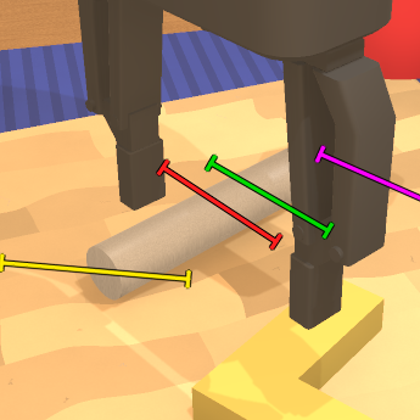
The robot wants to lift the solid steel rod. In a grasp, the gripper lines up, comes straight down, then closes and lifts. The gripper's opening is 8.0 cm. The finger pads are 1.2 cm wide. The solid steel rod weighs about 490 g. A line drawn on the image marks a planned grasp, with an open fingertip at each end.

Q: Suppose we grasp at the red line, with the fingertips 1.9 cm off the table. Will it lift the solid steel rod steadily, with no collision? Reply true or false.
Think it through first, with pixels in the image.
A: Open fingertips: [163, 167] and [275, 241]
Way in: clear.
The fingers overlap it by 0.5 cm from their tips.
They meet a corner or a slope.
That's too steep for friction to hold.
Answer: false
